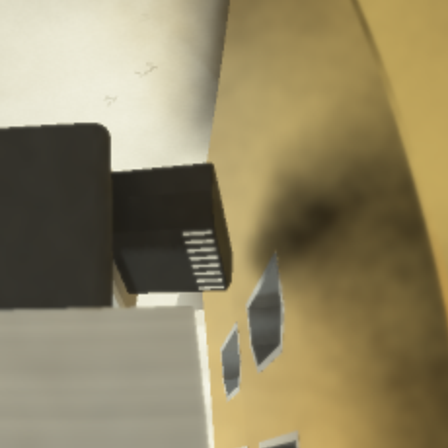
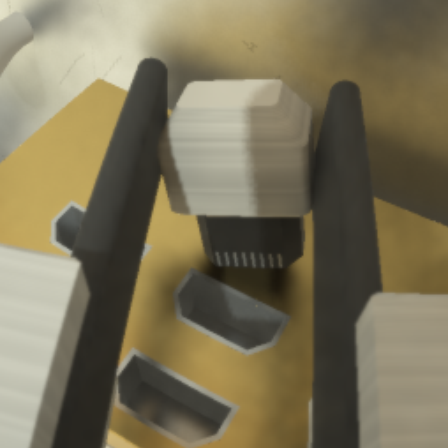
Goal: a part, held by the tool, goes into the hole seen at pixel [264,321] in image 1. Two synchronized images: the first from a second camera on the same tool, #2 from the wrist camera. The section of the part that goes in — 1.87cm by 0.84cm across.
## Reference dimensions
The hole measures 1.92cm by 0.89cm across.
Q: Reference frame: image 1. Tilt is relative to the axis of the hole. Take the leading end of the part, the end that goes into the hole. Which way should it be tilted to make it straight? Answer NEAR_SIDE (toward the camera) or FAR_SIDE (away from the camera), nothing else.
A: FAR_SIDE

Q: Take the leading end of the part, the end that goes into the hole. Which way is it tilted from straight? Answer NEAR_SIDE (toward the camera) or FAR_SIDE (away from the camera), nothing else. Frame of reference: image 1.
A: NEAR_SIDE

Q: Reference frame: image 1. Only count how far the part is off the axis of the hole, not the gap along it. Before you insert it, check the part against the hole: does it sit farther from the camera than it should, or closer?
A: Farther

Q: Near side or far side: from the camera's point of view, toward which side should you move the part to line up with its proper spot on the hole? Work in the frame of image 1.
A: Near side

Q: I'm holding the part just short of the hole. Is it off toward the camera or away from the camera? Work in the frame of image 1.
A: It's off away from the camera.

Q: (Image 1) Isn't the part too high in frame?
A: Yes

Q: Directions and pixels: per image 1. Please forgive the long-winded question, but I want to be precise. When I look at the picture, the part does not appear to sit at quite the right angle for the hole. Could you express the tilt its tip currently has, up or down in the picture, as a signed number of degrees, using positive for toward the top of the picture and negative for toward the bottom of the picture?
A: -2°

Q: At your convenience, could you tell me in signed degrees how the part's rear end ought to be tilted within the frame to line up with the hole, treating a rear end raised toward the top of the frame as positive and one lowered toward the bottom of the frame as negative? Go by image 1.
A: -2°

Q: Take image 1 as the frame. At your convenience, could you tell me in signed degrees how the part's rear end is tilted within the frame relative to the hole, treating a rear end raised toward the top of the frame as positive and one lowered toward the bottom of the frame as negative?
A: +2°
